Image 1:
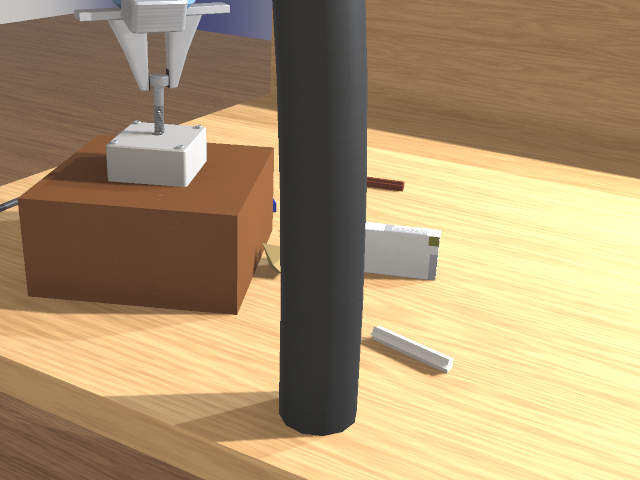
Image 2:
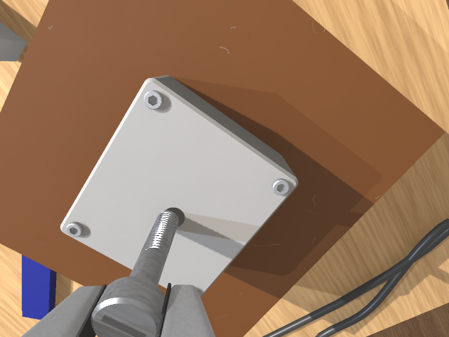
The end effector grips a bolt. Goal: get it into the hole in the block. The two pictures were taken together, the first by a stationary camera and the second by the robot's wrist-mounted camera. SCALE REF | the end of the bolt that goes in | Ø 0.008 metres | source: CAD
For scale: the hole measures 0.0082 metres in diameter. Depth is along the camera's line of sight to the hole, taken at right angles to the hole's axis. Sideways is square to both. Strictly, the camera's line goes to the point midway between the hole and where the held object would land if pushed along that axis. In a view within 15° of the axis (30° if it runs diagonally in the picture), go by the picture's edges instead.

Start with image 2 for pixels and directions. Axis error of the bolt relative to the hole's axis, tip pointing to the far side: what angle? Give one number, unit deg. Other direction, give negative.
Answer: 0
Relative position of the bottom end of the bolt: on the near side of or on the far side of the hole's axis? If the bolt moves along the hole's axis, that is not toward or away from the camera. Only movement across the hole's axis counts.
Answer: Far side
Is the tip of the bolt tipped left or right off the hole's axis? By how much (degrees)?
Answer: Right, 1 deg
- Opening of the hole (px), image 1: [157, 133]
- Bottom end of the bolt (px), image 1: [159, 133]
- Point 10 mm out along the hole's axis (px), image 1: [156, 121]
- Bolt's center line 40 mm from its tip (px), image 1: [158, 83]
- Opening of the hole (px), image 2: [173, 217]
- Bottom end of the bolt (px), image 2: [168, 219]
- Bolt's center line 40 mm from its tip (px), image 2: [133, 306]
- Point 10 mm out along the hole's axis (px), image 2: [168, 232]
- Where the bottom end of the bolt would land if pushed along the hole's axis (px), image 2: [168, 219]
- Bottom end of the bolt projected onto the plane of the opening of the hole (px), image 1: [159, 133]
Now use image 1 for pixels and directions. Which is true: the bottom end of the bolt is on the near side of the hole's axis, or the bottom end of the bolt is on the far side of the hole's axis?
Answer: Far side
